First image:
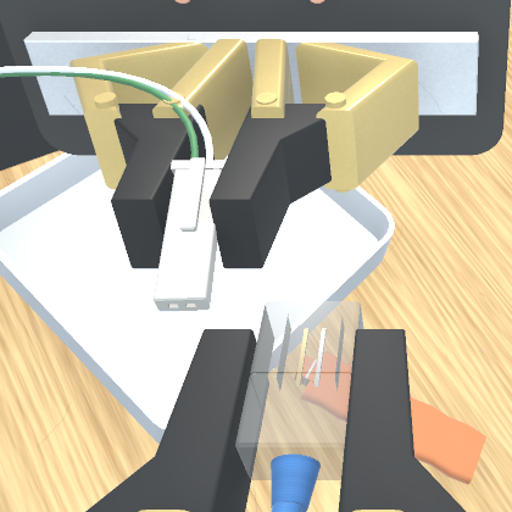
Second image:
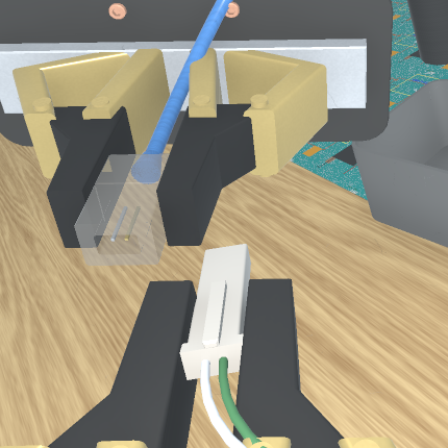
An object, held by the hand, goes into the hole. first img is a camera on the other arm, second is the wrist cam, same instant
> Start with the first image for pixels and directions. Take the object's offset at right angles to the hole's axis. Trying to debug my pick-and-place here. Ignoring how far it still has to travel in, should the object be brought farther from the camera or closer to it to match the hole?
Closer

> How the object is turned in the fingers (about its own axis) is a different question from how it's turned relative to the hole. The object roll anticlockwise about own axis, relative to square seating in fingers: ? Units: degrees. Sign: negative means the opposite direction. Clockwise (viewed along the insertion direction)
6

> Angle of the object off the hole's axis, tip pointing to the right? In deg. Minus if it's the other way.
8

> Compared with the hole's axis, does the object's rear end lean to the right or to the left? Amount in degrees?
left, 8°

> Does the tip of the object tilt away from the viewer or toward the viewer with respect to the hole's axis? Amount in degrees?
away, 10°

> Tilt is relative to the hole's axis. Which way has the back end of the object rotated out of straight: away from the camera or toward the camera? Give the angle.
Toward the camera, 10°

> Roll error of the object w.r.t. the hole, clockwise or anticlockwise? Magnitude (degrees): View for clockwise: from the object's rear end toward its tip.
anticlockwise, 6°

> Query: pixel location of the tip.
(181, 305)

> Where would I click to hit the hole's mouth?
(316, 322)

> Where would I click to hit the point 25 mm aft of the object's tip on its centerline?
(199, 185)

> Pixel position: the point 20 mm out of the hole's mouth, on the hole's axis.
(329, 231)

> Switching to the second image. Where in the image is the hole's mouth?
(117, 244)

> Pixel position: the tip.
(228, 256)

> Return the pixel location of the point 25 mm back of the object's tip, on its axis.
(216, 343)

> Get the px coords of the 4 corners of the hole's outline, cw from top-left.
(92, 235), (136, 234), (141, 253), (98, 254)

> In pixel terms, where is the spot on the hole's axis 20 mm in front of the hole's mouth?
(86, 324)

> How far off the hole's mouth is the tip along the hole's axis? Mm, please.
3.6 mm

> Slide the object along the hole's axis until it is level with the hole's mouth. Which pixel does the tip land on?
(230, 244)

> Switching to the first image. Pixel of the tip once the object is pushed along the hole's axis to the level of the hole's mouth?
(176, 323)
